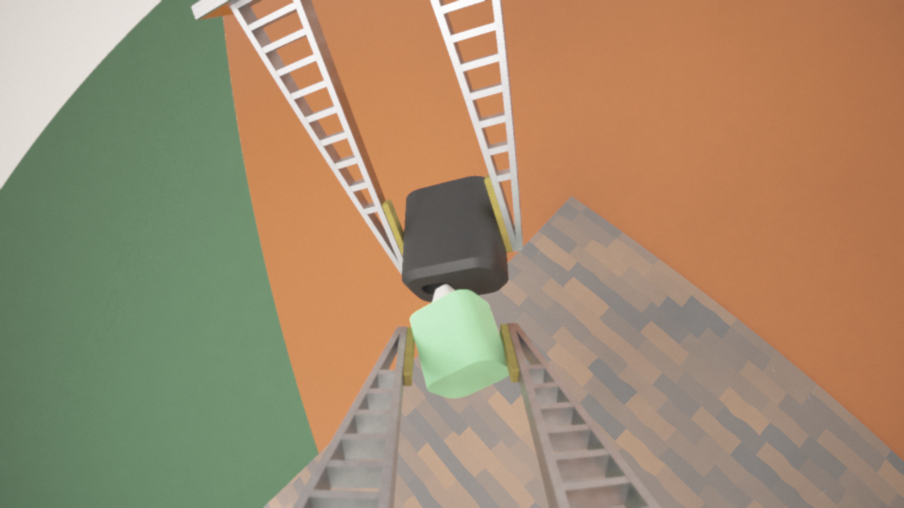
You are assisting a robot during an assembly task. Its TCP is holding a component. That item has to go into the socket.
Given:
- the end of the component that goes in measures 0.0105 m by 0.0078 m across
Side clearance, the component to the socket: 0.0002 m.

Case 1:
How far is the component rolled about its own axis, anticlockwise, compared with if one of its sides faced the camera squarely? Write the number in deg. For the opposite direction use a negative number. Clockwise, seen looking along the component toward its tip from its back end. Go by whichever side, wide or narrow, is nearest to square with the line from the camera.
24.0
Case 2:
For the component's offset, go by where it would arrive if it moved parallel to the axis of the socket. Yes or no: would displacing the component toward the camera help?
No
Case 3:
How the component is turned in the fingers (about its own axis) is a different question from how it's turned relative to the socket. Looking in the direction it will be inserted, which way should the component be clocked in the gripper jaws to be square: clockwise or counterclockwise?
Clockwise
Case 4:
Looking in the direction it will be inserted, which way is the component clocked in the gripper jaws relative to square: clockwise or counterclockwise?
Counterclockwise
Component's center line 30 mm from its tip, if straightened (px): (442, 373)
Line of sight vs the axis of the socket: 62.9°
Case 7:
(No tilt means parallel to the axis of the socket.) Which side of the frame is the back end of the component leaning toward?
Right
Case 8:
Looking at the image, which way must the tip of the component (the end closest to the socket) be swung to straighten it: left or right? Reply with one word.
right
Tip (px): (442, 289)
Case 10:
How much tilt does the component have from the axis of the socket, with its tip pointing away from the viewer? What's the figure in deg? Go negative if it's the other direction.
5.7
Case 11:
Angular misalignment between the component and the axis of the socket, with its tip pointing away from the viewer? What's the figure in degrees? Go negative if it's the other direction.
5.7
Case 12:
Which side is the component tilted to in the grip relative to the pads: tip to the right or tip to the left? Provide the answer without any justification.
Left
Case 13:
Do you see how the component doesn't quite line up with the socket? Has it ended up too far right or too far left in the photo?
It's ended up too far right.
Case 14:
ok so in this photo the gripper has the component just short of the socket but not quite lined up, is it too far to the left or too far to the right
too far to the right
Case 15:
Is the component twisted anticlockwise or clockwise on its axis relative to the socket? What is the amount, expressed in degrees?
Anticlockwise, 10.0°
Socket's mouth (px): (437, 289)
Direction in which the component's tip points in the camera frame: [-0.25, -0.78, 0.58]
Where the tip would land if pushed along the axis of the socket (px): (442, 283)
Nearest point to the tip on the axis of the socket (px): (437, 295)
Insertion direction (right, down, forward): [0.00, -0.86, 0.52]
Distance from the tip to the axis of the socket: 5 mm
